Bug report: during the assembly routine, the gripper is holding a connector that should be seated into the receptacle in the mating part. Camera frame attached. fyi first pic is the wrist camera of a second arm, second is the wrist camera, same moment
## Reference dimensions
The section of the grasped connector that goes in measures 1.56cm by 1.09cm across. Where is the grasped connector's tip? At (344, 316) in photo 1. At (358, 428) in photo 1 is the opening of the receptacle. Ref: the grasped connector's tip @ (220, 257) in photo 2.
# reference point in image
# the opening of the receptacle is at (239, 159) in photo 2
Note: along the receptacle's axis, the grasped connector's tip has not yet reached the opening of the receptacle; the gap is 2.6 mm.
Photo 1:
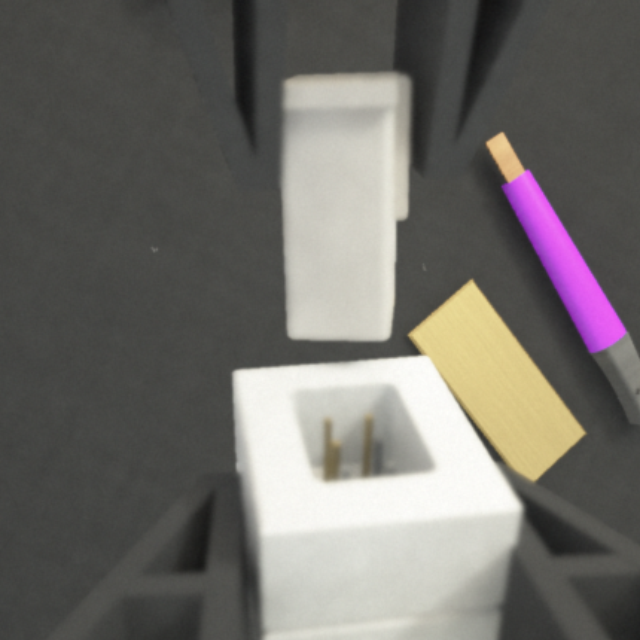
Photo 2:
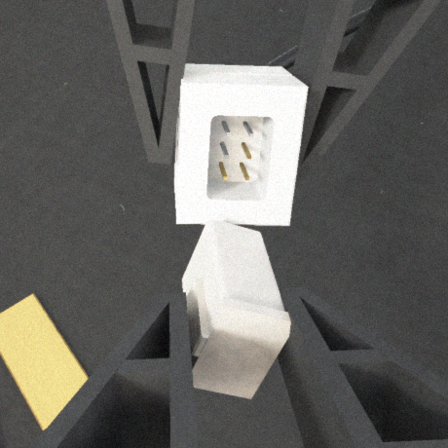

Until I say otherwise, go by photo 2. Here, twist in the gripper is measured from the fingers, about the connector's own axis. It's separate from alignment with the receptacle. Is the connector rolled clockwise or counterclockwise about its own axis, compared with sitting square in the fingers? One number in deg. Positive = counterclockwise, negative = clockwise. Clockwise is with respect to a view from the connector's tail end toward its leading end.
-21
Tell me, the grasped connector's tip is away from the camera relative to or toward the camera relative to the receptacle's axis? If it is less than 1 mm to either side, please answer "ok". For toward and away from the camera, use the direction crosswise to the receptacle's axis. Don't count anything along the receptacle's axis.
away
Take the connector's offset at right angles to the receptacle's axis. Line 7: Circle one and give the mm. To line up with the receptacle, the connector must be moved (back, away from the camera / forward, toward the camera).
Forward, toward the camera, 17.0 mm
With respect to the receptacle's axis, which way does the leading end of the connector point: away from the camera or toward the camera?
toward
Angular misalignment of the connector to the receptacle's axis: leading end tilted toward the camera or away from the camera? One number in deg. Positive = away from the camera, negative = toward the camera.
-7
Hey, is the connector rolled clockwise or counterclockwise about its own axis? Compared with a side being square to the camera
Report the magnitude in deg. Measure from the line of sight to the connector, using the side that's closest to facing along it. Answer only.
30 degrees clockwise
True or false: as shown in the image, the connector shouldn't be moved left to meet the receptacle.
True
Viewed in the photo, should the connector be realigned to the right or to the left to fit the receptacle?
Right
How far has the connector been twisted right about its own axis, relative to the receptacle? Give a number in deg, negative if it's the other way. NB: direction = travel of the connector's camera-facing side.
+17
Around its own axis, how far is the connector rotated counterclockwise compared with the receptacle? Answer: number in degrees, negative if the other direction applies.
-17
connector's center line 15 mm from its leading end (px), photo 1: (342, 183)
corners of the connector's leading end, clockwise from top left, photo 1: (305, 295), (394, 296), (389, 342), (286, 340)
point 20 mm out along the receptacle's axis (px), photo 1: (367, 227)
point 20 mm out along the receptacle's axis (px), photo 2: (257, 202)
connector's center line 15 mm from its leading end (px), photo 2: (230, 309)
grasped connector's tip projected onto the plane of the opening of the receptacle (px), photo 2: (219, 251)
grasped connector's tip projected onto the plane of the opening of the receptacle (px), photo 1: (343, 337)
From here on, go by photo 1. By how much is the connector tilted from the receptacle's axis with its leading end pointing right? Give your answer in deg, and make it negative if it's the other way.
+2
